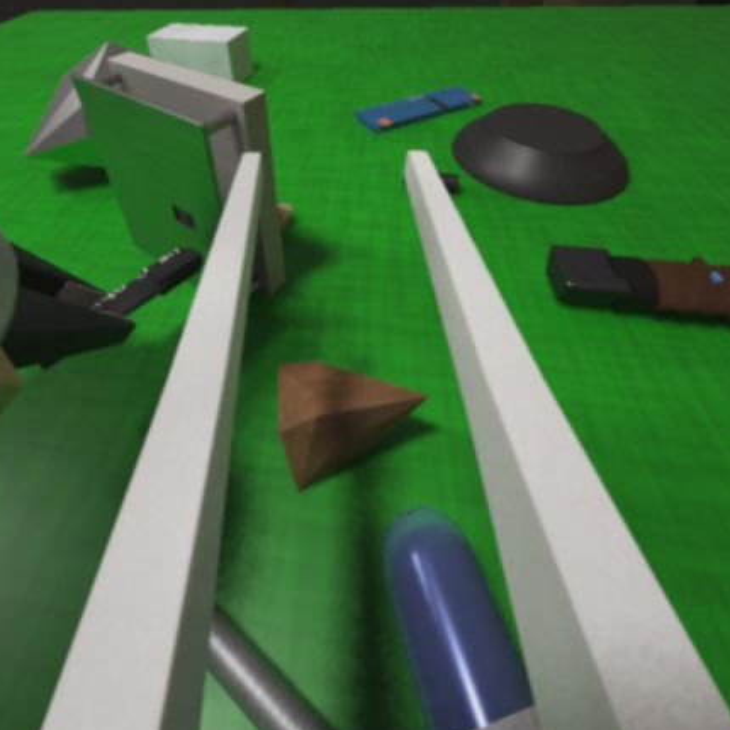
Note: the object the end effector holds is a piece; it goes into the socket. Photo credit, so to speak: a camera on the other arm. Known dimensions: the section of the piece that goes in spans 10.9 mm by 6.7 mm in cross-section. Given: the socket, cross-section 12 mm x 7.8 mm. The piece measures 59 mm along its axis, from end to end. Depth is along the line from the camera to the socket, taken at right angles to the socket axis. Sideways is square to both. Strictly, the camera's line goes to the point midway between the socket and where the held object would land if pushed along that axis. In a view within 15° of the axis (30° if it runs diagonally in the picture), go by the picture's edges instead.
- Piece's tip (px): (197, 254)
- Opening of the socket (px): (184, 218)
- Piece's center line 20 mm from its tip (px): (151, 283)
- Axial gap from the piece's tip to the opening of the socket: 3.6 mm
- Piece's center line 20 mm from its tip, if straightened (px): (154, 287)
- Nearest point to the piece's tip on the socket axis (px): (176, 223)
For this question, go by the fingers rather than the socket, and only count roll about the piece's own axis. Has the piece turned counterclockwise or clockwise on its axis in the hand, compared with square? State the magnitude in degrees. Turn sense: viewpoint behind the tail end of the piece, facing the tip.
Can't tell exactly from this view: somewhere between 4.0 degrees counterclockwise and 33.0 degrees counterclockwise. I'd look again from closer, or from another side.
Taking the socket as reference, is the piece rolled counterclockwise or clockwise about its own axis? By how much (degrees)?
Unclear from this view: somewhere between 8.0 degrees clockwise and 21.0 degrees counterclockwise. A closer look or another angle would help.
